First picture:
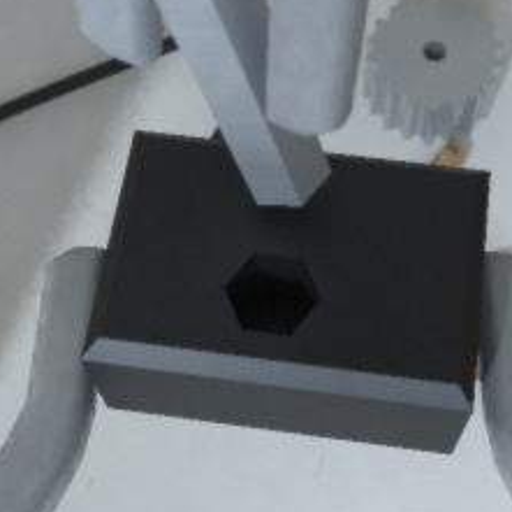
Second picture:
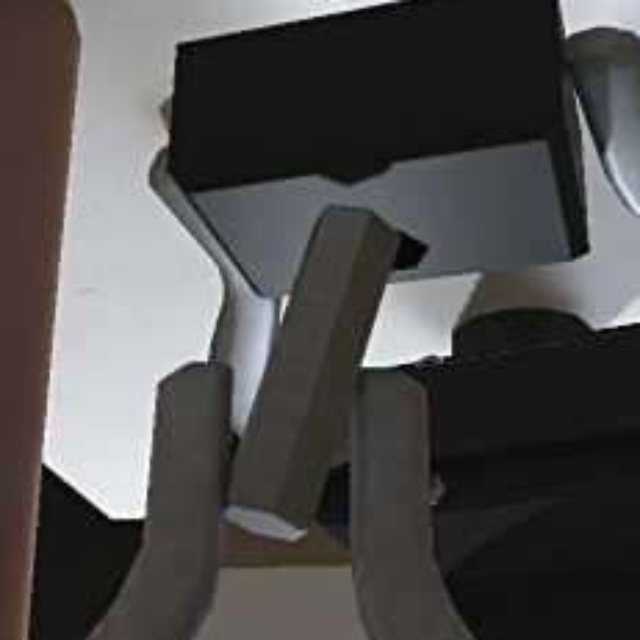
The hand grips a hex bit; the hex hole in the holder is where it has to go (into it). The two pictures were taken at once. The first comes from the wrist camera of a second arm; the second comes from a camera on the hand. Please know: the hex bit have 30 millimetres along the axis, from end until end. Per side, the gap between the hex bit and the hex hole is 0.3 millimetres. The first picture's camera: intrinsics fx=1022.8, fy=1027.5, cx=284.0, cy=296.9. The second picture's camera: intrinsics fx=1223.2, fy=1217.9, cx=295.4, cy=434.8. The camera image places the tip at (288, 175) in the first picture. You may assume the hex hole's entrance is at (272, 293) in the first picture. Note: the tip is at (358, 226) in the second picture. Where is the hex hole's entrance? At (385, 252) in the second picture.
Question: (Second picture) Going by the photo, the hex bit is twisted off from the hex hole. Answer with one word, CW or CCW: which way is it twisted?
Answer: CW
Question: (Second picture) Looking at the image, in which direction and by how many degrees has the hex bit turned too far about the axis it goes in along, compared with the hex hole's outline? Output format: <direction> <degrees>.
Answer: clockwise 2
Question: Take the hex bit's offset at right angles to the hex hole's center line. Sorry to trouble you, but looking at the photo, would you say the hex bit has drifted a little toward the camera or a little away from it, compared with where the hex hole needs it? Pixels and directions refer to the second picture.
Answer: toward
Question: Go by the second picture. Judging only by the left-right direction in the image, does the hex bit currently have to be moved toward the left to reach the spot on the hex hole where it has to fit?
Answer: No
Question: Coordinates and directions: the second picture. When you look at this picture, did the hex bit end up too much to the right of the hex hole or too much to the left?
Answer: left
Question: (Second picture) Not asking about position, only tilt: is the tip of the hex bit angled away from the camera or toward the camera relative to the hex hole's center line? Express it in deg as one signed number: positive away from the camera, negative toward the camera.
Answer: 0
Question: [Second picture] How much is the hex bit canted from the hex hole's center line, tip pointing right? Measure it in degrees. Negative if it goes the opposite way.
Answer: 15
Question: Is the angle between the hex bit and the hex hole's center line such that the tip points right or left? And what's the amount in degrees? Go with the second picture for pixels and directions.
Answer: Right, 15 degrees
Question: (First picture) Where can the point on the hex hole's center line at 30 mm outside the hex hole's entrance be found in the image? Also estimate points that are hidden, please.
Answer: (261, 113)
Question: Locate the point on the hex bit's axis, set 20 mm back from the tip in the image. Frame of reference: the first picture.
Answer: (225, 29)
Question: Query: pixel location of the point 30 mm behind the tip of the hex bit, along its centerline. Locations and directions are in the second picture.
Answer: (263, 519)
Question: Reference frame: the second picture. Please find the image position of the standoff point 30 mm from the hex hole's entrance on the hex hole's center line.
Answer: (385, 531)
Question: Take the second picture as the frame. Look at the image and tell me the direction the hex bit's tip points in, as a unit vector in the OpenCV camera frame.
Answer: [0.29, -0.90, 0.33]
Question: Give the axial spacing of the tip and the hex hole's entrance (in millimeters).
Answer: 3.3 mm
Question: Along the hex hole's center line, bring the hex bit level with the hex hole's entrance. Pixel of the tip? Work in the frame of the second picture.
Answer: (358, 196)
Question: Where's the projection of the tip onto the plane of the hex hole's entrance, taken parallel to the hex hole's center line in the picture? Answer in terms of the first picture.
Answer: (289, 192)
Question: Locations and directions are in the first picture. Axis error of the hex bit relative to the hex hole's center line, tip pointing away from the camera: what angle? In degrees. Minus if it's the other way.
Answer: -6
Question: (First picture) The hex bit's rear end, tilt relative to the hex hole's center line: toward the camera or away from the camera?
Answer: Away
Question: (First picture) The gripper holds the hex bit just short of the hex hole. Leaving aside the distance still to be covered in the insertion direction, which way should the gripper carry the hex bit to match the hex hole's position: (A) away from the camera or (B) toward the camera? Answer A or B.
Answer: B
